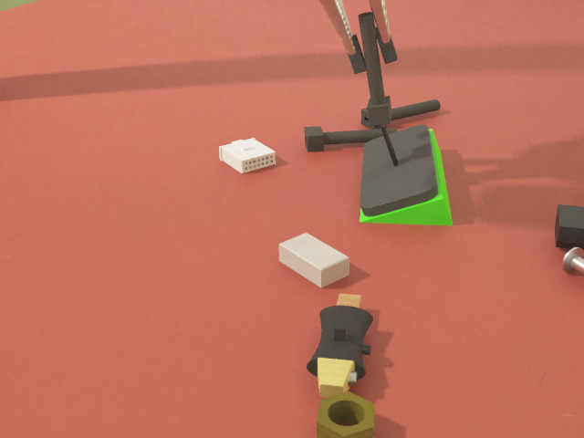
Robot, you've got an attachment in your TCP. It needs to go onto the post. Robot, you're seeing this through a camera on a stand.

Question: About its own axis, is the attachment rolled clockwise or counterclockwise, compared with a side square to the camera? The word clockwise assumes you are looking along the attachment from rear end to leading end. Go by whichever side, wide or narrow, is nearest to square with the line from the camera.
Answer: clockwise

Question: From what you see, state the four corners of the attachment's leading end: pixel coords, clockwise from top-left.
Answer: (372, 115), (392, 113), (390, 123), (369, 126)

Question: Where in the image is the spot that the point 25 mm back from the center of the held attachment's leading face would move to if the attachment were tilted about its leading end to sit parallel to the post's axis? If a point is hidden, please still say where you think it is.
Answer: (366, 78)

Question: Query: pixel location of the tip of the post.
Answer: (382, 125)

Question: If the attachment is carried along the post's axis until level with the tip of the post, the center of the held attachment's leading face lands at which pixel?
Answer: (382, 125)

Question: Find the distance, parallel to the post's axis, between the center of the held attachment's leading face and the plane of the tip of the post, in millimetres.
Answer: 3.4 mm

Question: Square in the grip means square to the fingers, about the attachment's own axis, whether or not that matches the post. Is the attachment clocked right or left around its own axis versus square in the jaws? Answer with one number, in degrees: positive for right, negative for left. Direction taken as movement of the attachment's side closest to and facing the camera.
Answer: -5

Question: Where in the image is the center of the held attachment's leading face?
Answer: (381, 119)

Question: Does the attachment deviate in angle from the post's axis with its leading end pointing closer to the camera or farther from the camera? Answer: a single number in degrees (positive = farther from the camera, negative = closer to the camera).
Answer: +1

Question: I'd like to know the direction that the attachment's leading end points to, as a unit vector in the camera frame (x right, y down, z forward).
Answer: [0.19, 0.87, 0.45]

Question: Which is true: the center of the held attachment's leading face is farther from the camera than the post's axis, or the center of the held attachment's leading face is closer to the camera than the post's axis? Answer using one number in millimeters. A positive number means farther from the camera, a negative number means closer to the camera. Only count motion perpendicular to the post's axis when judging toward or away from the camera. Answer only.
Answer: +1.2

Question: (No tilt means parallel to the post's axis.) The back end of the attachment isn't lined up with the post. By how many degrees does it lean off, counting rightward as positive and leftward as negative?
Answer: +10°

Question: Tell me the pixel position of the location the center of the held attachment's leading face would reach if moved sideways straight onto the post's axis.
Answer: (380, 120)

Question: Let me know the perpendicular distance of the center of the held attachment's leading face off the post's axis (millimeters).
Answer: 1.2
